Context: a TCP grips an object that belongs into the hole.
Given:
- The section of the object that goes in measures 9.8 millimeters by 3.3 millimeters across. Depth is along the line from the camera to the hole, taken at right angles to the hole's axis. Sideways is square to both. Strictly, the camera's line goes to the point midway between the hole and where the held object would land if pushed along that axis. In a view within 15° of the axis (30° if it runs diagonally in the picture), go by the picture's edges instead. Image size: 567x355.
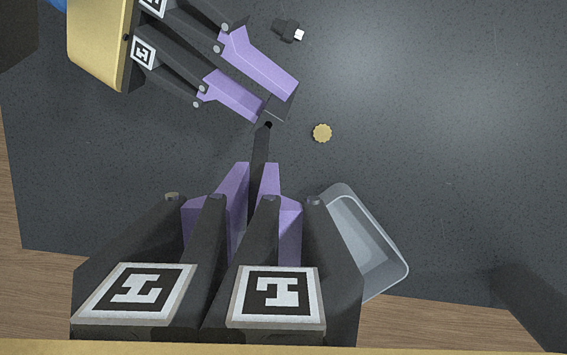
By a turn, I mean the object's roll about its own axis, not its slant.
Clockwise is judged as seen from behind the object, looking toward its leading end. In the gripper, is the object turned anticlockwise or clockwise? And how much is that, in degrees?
20° anticlockwise
